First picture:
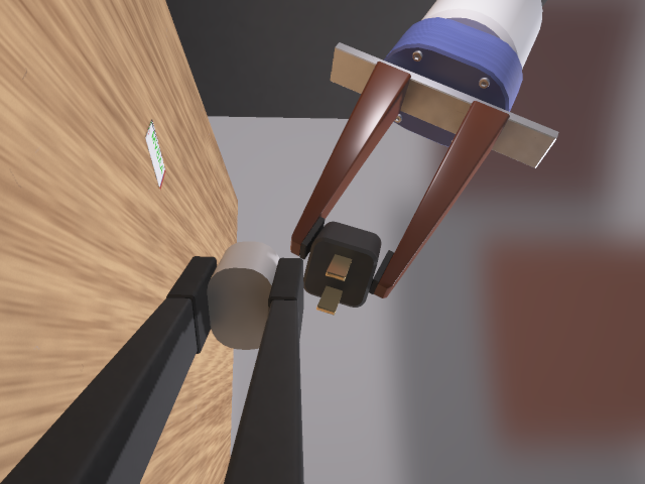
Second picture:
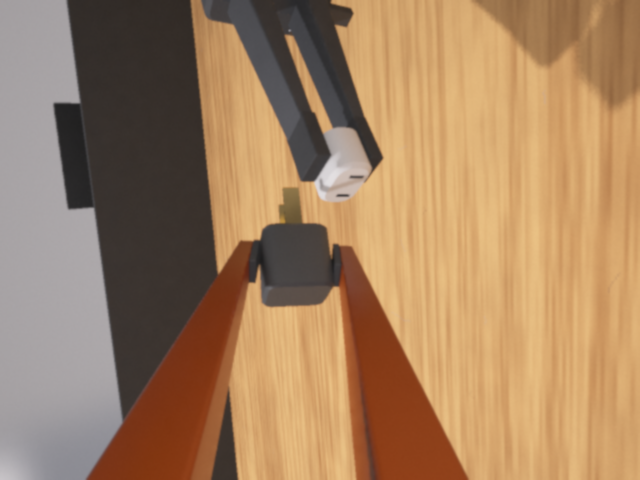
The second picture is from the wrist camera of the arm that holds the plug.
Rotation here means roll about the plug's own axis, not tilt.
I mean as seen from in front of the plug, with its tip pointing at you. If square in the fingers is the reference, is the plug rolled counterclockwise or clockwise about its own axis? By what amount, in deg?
7 degrees counterclockwise
